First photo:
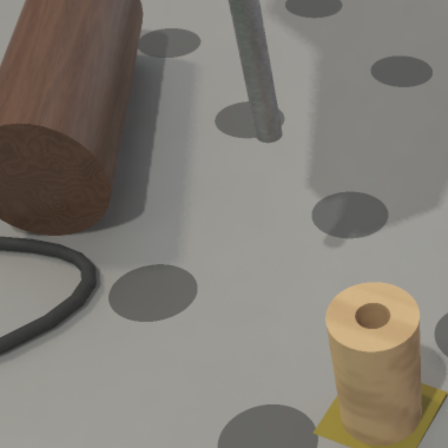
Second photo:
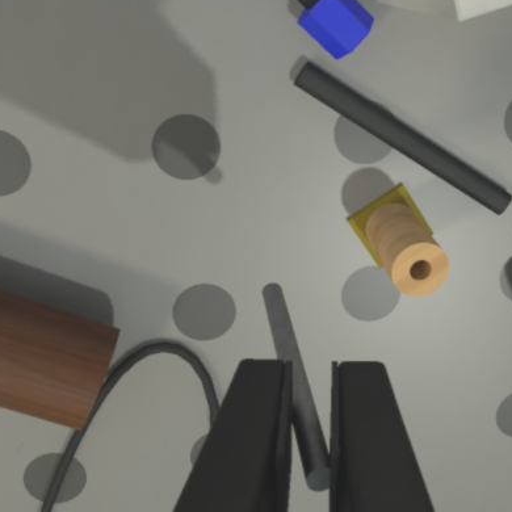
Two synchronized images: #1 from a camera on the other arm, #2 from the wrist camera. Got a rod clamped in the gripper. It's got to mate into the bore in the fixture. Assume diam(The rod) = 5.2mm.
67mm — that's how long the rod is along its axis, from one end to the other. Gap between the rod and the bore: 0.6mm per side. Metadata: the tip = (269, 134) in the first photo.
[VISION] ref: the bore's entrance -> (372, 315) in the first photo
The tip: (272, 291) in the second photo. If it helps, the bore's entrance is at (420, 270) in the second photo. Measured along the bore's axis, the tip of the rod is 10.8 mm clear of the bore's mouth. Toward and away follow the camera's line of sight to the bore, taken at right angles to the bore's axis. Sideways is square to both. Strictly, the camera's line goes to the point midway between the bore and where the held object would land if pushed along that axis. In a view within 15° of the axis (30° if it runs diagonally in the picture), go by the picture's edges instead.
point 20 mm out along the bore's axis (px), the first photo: (365, 231)
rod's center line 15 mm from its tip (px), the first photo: (256, 64)
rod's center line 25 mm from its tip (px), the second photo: (286, 345)
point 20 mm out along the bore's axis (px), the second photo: (444, 305)
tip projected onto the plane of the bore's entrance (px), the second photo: (267, 272)
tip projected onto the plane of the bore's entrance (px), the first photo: (277, 179)
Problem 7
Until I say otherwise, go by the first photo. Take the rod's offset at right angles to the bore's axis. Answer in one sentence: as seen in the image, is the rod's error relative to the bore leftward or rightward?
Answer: Its error is leftward.
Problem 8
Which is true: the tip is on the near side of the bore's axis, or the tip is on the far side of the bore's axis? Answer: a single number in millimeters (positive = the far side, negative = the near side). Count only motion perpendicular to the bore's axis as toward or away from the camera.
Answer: 41.0
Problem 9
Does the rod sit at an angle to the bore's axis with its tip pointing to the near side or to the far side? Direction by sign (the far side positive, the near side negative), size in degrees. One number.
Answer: 0
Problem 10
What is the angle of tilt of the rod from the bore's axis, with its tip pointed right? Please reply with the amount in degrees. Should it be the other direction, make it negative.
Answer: 0
